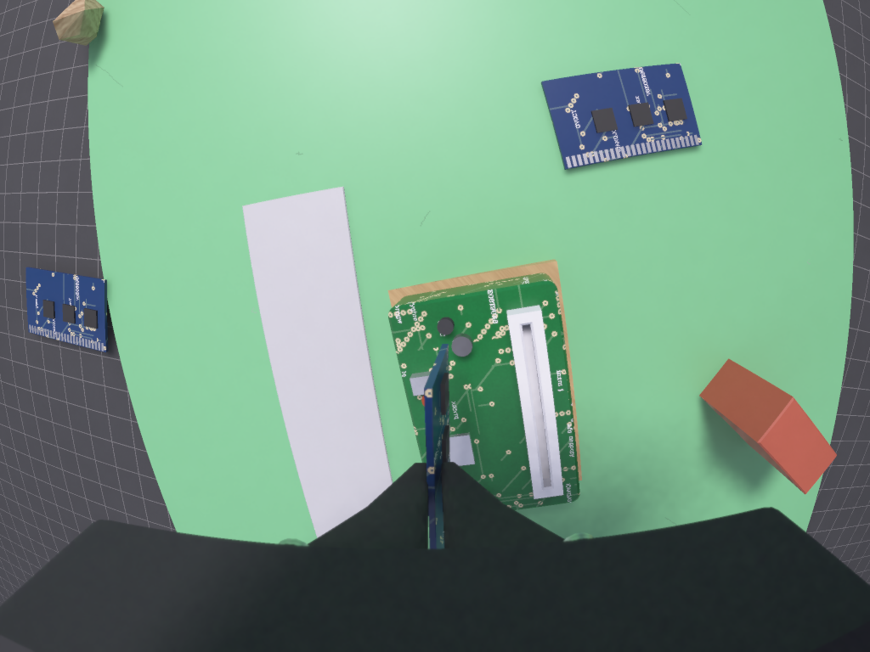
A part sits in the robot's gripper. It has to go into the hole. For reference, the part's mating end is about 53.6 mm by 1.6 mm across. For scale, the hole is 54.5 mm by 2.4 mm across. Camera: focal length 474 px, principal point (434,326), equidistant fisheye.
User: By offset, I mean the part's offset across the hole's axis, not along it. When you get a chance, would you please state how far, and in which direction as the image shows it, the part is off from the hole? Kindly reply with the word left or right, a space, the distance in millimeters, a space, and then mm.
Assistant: left 26 mm
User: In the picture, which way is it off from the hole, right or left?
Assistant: left
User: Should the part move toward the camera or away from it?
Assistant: toward
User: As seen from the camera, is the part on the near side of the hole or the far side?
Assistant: far
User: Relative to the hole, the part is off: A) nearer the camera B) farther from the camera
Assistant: B
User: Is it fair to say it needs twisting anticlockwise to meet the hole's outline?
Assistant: Yes
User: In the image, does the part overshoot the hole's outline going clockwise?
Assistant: Yes.
